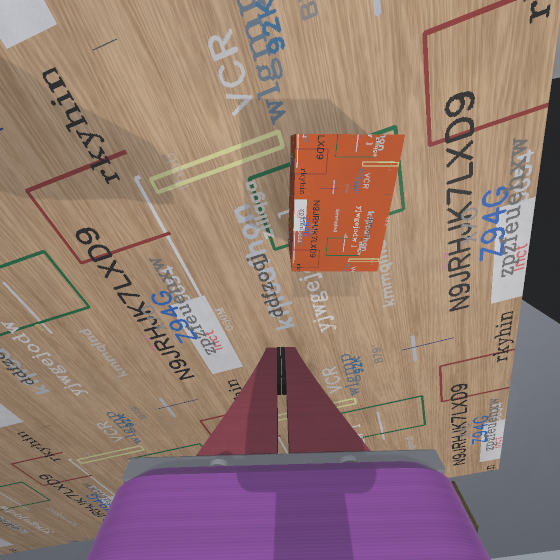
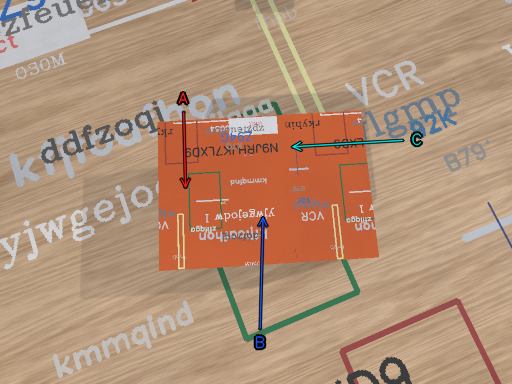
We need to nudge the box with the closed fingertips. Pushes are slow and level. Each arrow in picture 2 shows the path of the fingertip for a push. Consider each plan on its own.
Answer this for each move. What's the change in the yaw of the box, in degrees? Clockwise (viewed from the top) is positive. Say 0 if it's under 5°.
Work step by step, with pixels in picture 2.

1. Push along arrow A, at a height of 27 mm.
Center of mass: (262, 200)
Path: (183, 112) to (185, 187)
Looking along the push, its line passes 39 mm right of the center of mass.
Pushing on the right turns it counterclockwise.
Answer: -33

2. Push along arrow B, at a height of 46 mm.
Center of mass: (262, 200)
Path: (260, 328) to (263, 217)
The line of the push goes through the center of mass.
That leaves almost no lever to turn it.
Answer: 0
